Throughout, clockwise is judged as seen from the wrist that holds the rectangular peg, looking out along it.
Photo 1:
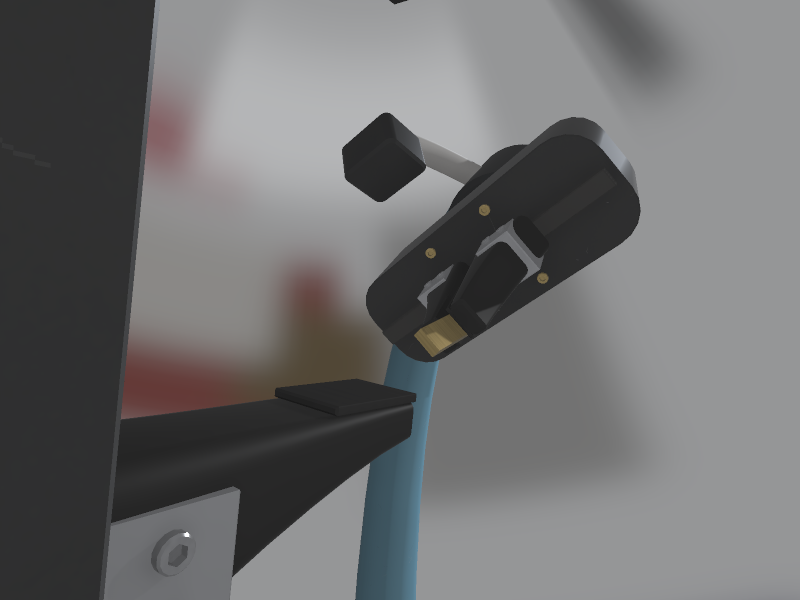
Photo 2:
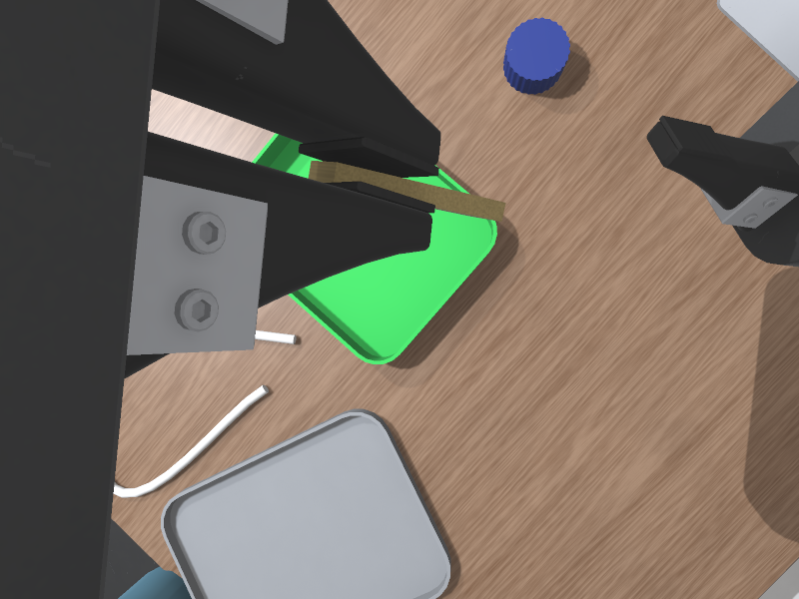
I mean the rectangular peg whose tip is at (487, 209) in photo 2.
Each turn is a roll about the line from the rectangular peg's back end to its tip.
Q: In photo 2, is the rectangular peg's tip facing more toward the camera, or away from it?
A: Away
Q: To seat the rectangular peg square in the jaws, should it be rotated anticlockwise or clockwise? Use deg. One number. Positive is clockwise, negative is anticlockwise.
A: -9
